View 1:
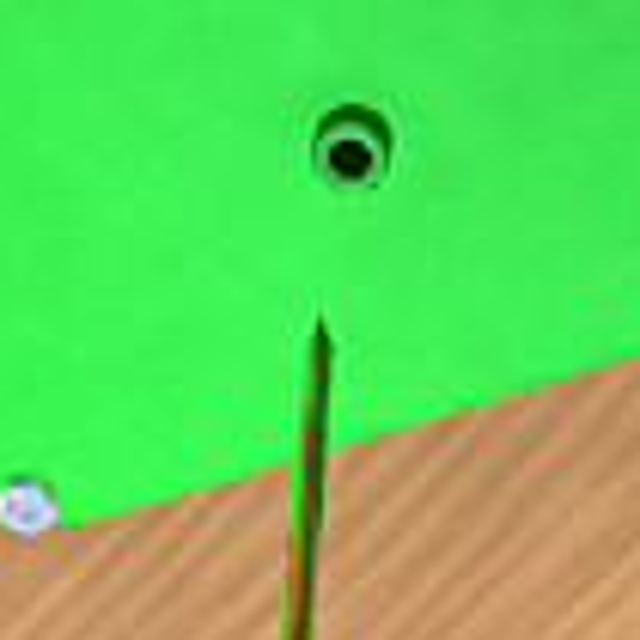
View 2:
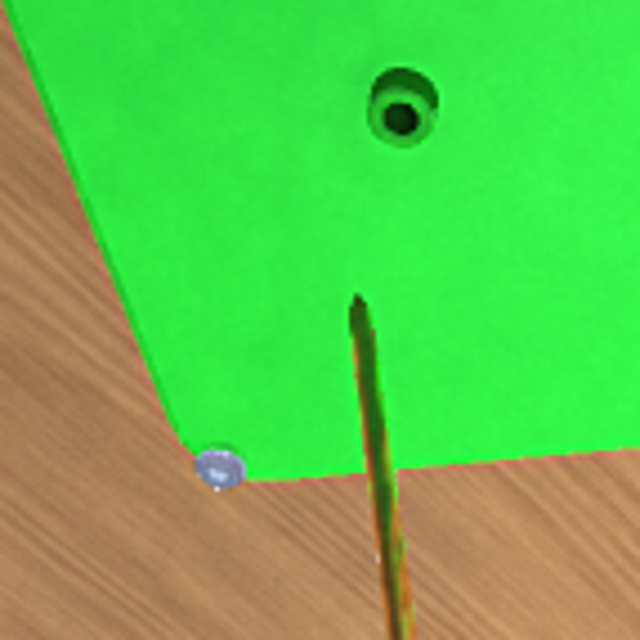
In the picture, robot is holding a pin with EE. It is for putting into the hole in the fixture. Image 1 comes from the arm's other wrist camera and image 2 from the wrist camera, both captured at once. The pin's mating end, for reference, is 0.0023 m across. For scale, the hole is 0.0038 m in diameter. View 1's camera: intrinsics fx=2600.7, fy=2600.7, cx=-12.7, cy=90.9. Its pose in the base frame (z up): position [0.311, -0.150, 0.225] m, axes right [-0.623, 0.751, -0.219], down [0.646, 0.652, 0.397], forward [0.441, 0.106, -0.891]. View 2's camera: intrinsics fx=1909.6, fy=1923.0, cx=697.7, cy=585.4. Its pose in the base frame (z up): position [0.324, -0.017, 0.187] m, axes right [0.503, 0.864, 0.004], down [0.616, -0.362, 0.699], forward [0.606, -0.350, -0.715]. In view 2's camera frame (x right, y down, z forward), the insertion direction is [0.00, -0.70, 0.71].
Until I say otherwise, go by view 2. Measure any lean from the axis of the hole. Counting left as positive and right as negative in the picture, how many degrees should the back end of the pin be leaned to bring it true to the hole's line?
11°

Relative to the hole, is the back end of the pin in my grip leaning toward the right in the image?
Yes
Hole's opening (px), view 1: (349, 160)
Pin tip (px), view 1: (321, 320)
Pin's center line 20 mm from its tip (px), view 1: (307, 493)
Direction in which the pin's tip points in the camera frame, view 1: [0.15, -0.57, 0.81]
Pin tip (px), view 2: (357, 293)
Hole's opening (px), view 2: (400, 120)
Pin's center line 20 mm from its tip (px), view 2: (375, 431)
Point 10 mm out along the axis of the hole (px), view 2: (389, 173)
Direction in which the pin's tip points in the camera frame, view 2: [-0.20, -0.69, 0.70]
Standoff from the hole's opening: 31.7 mm
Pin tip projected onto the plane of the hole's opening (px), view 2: (394, 112)
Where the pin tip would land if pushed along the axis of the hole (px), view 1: (358, 153)
